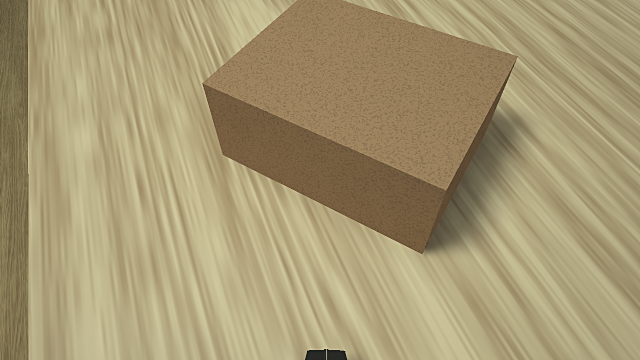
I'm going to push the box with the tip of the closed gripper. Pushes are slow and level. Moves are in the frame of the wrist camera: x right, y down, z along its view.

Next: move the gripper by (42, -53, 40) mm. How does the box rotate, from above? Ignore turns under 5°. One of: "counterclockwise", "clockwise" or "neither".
counterclockwise

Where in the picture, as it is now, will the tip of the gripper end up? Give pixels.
(423, 192)

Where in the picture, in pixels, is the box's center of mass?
(360, 108)

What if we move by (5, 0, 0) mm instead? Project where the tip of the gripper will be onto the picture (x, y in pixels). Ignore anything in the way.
(340, 356)

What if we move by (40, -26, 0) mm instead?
(446, 277)
